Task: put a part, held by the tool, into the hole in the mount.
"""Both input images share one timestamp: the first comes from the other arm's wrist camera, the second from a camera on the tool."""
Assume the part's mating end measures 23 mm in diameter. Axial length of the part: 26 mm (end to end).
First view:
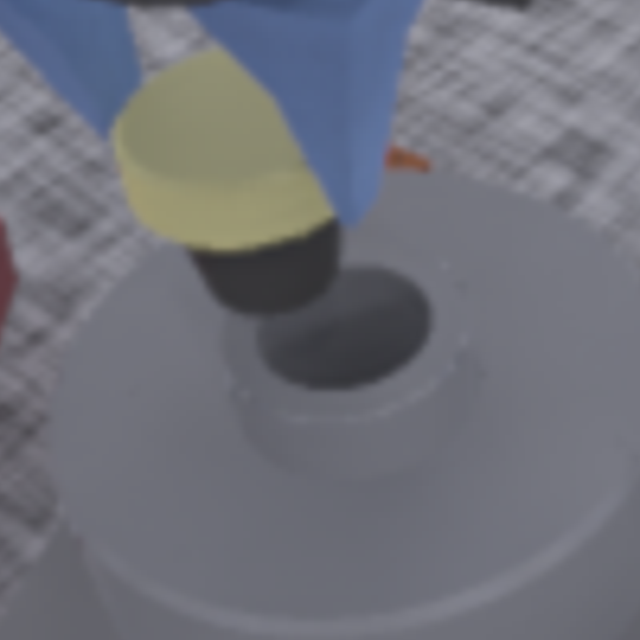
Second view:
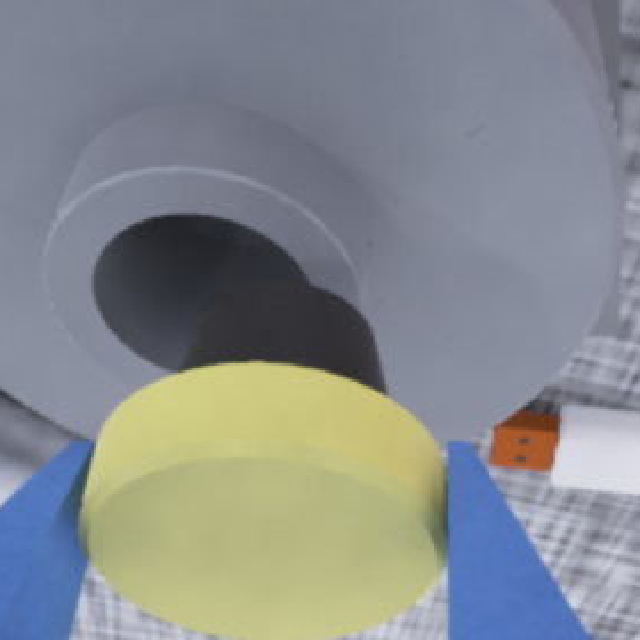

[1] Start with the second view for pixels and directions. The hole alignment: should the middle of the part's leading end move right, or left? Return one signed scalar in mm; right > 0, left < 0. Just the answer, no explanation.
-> -9.2

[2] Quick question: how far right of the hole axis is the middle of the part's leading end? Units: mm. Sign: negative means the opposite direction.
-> 9.2
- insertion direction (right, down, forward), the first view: [0.09, 0.78, 0.61]
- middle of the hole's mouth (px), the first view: (343, 325)
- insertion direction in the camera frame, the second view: [0.00, -0.77, 0.64]
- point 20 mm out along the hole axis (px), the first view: (319, 212)
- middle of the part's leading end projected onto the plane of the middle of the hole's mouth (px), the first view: (282, 307)
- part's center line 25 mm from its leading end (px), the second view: (266, 549)
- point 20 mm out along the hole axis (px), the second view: (175, 443)
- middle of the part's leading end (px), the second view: (288, 346)
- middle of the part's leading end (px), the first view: (273, 270)
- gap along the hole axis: 7.0 mm
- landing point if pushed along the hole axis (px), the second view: (294, 301)
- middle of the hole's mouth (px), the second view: (205, 304)
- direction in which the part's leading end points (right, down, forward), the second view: [-0.01, -0.79, 0.61]
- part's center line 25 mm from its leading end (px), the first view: (239, 117)

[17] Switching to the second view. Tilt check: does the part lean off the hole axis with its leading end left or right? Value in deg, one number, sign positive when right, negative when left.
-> -1

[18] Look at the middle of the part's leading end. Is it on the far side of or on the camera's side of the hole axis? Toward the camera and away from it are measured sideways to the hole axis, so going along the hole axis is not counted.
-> camera's side

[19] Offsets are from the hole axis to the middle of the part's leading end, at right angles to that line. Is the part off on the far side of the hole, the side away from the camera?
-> No

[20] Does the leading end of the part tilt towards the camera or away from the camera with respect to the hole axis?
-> towards

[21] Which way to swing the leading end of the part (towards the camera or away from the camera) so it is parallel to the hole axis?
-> away
